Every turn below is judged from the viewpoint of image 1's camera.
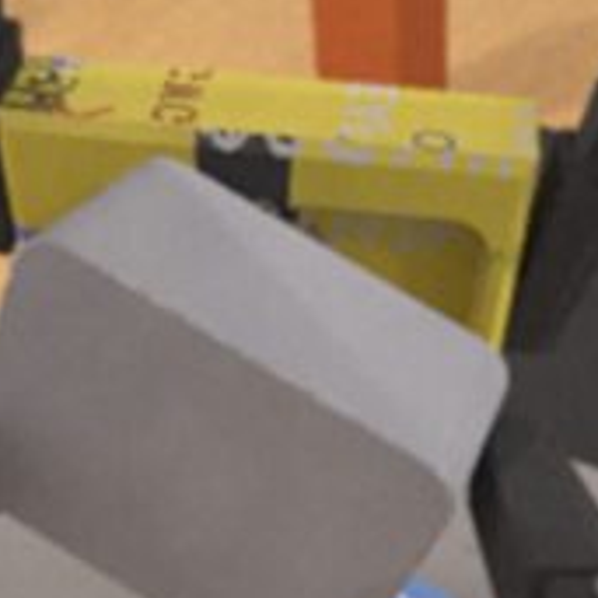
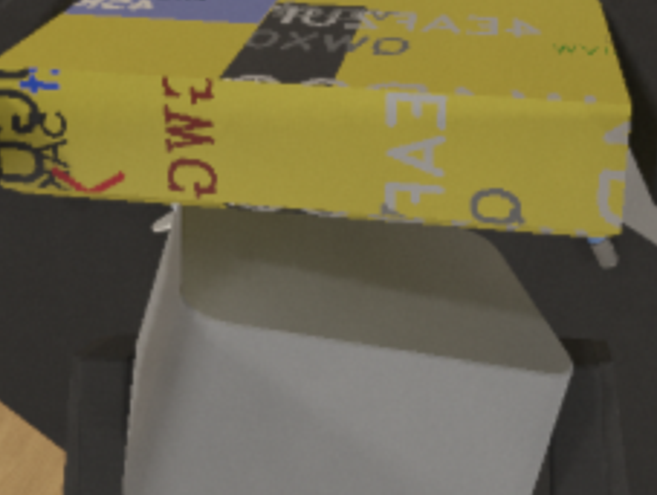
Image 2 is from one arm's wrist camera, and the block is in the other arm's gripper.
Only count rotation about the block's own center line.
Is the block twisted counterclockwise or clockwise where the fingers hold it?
Clockwise

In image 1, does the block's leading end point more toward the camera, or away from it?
Away

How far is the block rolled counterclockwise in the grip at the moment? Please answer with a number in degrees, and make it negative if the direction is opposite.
-22
